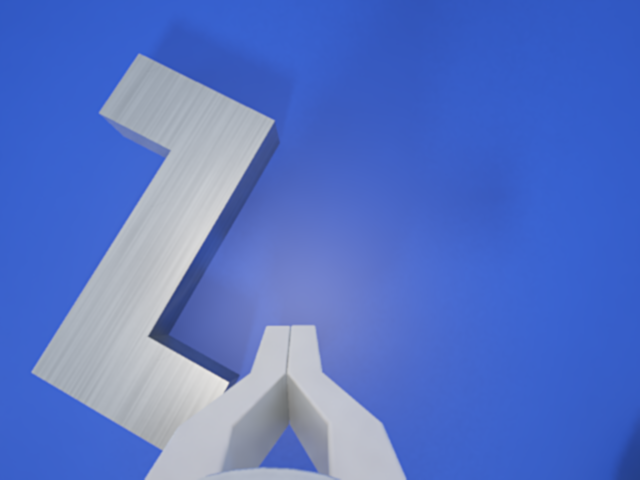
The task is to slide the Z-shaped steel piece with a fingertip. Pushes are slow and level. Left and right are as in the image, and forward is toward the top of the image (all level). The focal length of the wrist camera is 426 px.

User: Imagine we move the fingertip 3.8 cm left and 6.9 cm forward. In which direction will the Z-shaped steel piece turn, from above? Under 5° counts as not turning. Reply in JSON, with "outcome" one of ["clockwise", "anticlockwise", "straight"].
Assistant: {"outcome": "anticlockwise"}

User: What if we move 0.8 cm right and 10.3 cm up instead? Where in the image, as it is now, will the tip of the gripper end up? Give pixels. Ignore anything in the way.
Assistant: [296, 430]

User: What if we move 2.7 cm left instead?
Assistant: [209, 351]

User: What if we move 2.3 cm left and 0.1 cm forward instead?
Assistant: [221, 347]
